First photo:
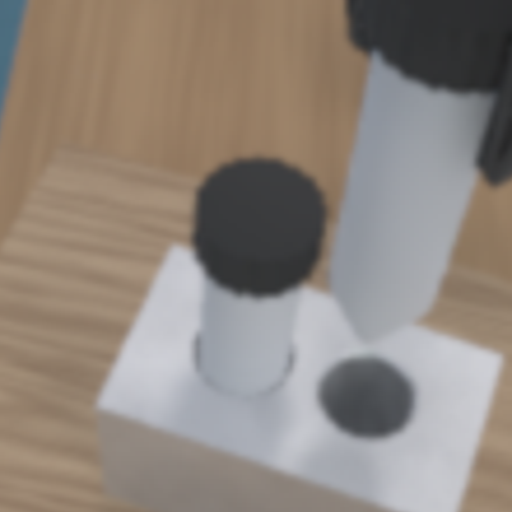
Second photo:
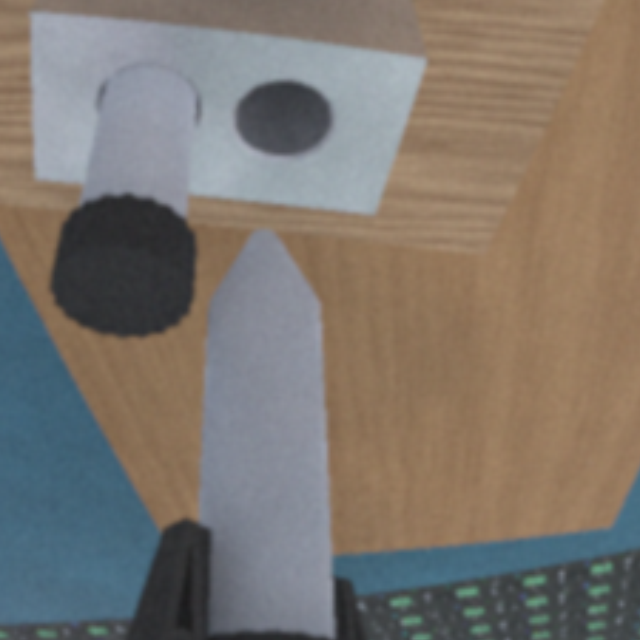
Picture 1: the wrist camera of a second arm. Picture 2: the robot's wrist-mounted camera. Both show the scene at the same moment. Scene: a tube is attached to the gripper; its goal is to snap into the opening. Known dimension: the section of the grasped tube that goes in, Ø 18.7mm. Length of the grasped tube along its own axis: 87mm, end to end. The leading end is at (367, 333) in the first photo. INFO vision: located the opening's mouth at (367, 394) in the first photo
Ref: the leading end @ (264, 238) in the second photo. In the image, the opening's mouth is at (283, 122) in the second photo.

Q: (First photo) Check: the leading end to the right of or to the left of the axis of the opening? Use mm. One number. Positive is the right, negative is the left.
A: -3
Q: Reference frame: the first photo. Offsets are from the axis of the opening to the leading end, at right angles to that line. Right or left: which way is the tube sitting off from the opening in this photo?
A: left
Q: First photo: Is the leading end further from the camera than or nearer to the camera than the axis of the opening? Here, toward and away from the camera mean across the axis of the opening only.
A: nearer
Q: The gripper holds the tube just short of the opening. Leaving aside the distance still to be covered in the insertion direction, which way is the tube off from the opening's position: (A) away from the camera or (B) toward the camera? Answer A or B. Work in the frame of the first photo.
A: B
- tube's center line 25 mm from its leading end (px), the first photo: (390, 253)
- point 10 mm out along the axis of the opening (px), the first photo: (375, 369)
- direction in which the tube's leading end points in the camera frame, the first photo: [-0.02, 0.40, 0.92]
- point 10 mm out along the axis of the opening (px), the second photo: (284, 154)
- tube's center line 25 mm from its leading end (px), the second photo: (264, 349)
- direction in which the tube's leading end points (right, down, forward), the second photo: [0.00, -0.77, 0.64]
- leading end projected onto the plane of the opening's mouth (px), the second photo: (264, 137)
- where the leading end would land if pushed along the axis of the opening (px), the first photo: (346, 407)
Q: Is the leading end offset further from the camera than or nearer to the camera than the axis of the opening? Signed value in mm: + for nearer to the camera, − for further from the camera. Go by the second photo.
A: -4
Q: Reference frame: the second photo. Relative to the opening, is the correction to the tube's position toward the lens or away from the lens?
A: Toward the lens
